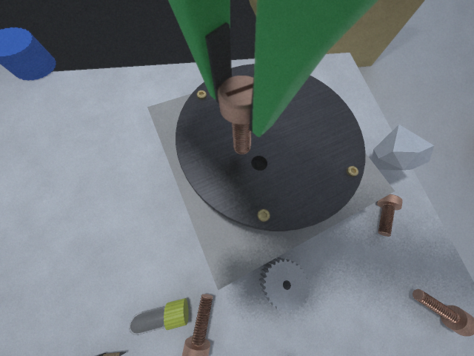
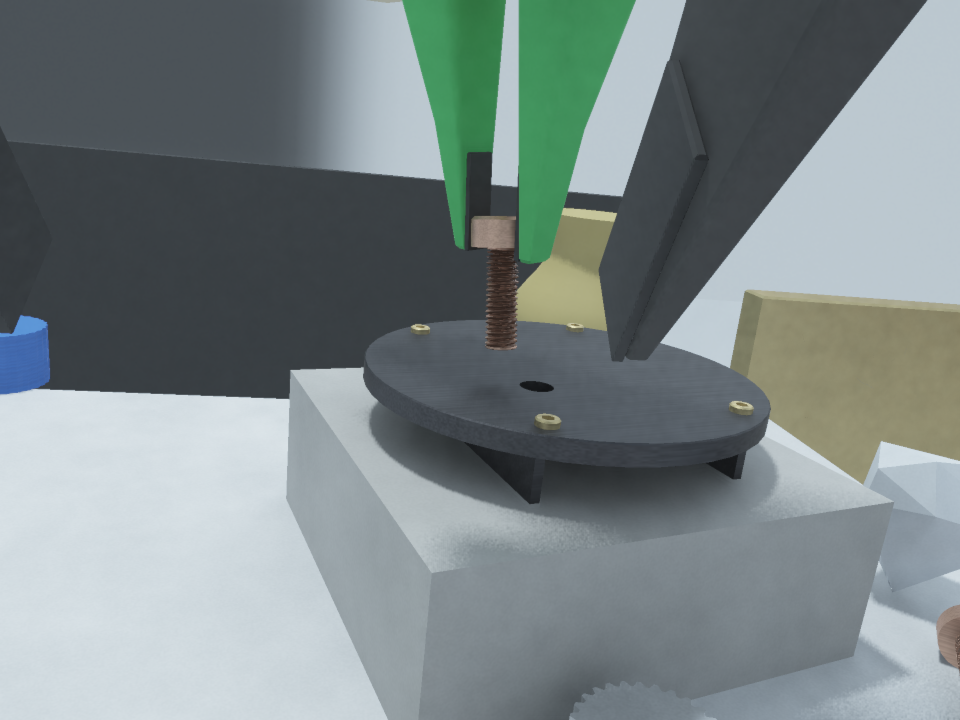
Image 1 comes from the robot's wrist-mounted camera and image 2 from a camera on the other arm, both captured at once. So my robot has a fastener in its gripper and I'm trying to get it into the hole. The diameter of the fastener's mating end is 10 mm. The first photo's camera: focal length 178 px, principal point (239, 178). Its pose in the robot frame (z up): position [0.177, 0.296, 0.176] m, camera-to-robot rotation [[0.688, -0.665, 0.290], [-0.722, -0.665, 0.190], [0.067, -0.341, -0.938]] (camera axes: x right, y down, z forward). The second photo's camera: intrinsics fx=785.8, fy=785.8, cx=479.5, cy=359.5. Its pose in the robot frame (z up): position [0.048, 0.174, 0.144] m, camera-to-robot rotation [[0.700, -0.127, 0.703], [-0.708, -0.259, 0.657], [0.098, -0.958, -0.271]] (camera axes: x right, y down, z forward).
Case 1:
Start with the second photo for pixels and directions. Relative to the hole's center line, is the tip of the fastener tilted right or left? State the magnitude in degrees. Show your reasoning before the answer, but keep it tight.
Tip at (501, 347)
30 mm back along its center line: (502, 247)
If it were straight, that would be at (511, 249)
The difference has a component of 9.2 px left
At about 3.4 px/mm, that's 9.2 / 3.4 = 2.7 mm
Its upper end leans asin(2.7 / 30) = 5° that way, so its tip points right
So: 5° right
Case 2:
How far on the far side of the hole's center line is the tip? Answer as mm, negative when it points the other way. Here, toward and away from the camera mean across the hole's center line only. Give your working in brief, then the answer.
The second photo: tip at (501, 347), hole at (536, 386)
The first photo: tip at (242, 147), hole at (259, 163)
Let g be the gap along the axis, d the offset away from the second photo's camera, and s the offset to the right in the second photo
s ≈ -12.0 mm
In the second photo it looks 10.2 mm out along the axis: 0.96 g + 0.3 d + 0.01 s = 10.2
In the first photo it looks 4.6 mm out along the axis: 0.45 g + 0.85 d + 0.29 s = 4.6
Solving: g = 9.3 mm, d = 4.6 mm
So: 4.6
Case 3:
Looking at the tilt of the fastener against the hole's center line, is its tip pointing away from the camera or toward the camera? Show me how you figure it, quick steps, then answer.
If it were straight, the fastener would be seen about 75° from end-on
It's seen about 81° from end-on
Its upper end leans 81 - 75 = 6° away from the camera, so its tip points toward the camera
So: Toward
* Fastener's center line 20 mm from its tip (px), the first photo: (241, 123)
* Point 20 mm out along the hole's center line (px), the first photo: (265, 147)
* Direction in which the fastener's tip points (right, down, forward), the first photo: [0.02, 0.43, 0.90]
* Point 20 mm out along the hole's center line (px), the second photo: (544, 321)
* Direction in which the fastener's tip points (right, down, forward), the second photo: [-0.01, 0.98, 0.18]
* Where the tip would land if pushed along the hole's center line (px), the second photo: (497, 377)
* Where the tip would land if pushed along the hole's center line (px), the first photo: (240, 155)
